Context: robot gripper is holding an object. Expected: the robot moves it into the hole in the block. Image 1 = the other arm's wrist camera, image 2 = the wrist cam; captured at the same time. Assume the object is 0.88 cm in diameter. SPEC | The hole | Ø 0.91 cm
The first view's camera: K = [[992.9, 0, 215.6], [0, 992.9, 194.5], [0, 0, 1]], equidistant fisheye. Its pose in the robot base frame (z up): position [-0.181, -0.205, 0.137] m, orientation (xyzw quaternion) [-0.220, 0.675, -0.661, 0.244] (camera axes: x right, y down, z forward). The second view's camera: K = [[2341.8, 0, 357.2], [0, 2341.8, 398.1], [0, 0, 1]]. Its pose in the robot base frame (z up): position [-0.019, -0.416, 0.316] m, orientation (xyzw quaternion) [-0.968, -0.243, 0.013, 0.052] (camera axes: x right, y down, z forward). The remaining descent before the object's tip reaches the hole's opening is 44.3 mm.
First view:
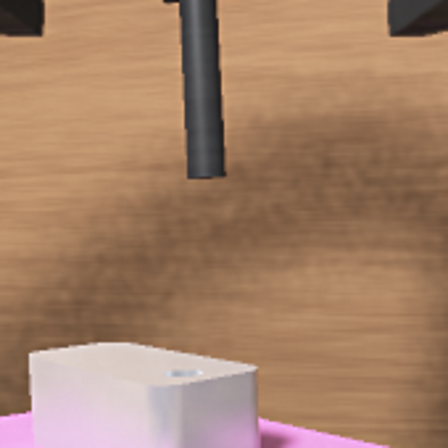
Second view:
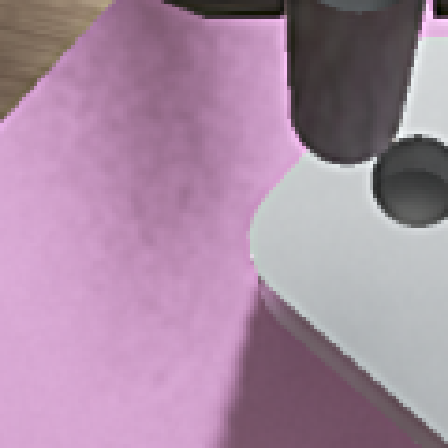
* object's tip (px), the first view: (206, 177)
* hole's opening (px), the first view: (183, 373)
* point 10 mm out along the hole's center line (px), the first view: (181, 330)
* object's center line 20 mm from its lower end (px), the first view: (202, 90)
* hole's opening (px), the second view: (418, 181)
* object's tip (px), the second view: (346, 109)
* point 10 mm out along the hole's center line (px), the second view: (420, 159)
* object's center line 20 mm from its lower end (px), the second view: (350, 54)
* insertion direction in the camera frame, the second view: [0.00, 0.11, 0.99]
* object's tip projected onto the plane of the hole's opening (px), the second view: (348, 215)
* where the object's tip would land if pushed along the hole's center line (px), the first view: (214, 370)
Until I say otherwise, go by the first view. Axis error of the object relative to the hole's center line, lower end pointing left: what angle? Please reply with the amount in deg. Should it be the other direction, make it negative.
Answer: -1
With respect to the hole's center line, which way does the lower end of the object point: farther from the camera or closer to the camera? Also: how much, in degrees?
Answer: 3° closer
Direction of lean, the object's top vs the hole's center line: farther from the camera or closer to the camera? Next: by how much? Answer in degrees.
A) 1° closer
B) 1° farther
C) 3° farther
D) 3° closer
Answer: C
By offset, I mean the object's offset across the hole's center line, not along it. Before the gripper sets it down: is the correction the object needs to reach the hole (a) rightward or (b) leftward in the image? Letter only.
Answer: b
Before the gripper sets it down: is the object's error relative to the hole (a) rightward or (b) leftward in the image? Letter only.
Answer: a
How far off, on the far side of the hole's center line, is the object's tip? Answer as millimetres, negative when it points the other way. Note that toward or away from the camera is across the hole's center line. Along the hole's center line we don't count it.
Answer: 2
